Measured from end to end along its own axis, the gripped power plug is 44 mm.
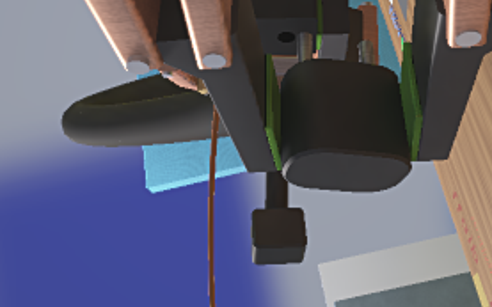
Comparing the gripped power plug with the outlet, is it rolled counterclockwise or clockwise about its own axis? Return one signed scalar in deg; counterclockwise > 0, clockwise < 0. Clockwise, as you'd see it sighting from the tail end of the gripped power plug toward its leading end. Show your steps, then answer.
Across its leading end, its midline runs from (297,34) to (371,44)
Matched to the outlet, that would run from (296,40) to (374,37)
So it's rolled about 15° clockwise
Final answer: -15
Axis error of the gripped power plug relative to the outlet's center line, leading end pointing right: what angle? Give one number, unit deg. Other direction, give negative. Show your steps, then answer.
Leading end at (335,39)
30 mm back along its center line: (342,126)
If it were straight, that would be at (339,128)
The difference has a component of 3.1 px right
At about 3.7 px/mm, that's 3.1 / 3.7 = 0.8 mm
Its tail end leans asin(0.8 / 30) = 2° that way, so its leading end points left
Final answer: -2
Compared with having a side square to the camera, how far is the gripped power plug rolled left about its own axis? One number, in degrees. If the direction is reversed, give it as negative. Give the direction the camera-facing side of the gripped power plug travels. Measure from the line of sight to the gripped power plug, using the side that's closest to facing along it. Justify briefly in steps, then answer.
Across its leading end, its midline runs from (297,34) to (371,44)
Square to the camera, that would run from (296,43) to (374,35)
So it's rolled about 20° right
Final answer: -20
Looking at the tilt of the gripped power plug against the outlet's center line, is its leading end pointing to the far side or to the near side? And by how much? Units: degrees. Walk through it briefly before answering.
Leading end at (335,39)
30 mm back along its center line: (342,126)
If it were straight, that would be at (339,128)
The difference has a component of 1.1 px to the near side
At about 1.76 px/mm, that's 1.1 / 1.76 = 0.6 mm
Its tail end leans asin(0.6 / 30) = 1° that way, so its leading end points to the far side
Final answer: Far side, 1°
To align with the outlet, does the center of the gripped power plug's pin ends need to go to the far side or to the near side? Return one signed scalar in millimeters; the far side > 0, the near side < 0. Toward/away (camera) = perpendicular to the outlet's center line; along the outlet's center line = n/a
0.7
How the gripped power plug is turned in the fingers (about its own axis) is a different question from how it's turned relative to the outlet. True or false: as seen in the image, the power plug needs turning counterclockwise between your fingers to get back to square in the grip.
True
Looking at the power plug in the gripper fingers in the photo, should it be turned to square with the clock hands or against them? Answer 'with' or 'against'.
against
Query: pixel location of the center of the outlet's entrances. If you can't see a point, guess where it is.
(255,37)
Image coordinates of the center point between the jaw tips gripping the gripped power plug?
(342,130)
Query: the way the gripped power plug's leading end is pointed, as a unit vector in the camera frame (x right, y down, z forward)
[-0.01, -0.83, 0.55]
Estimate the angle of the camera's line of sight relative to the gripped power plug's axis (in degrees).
52°
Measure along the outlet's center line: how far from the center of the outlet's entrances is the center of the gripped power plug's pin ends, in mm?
1.3 mm
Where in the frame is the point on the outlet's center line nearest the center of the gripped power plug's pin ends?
(254,41)
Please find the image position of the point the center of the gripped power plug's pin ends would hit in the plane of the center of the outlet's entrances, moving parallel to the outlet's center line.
(335,35)
